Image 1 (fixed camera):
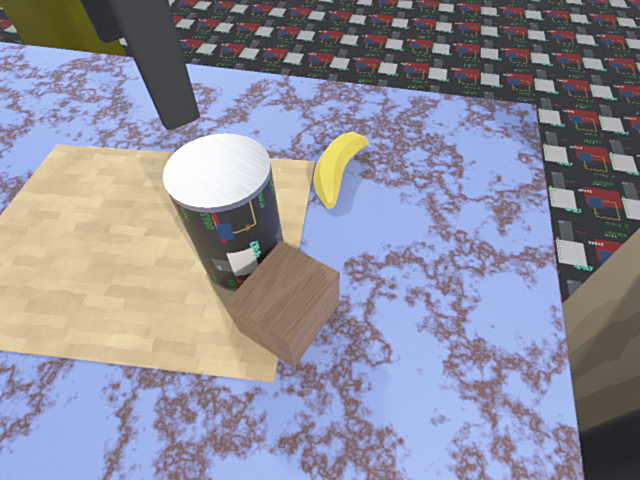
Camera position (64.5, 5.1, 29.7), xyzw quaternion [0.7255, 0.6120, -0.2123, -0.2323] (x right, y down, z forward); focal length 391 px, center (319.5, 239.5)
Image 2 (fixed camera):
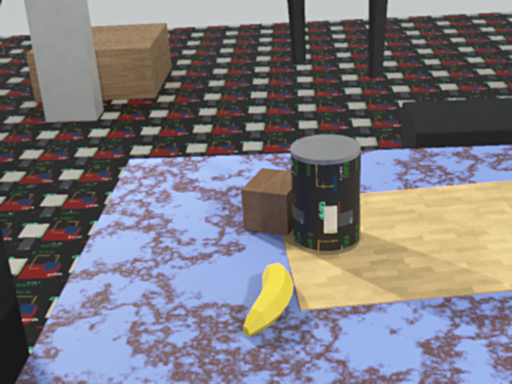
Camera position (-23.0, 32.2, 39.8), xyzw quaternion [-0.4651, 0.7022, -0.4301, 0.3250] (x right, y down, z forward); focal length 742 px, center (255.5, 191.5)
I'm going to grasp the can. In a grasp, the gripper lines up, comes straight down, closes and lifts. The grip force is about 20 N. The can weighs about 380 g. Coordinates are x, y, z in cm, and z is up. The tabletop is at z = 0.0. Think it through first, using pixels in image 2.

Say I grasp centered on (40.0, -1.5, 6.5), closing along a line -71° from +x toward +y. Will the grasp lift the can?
Open fingertips: (327, 206) and (388, 179)
Their height above the table: 6.5 cm
Way in: clear.
The fingers overlap it by 4.5 cm from their tips.
They meet a corner or a slope.
That's too steep for friction to hold.
Answer: No
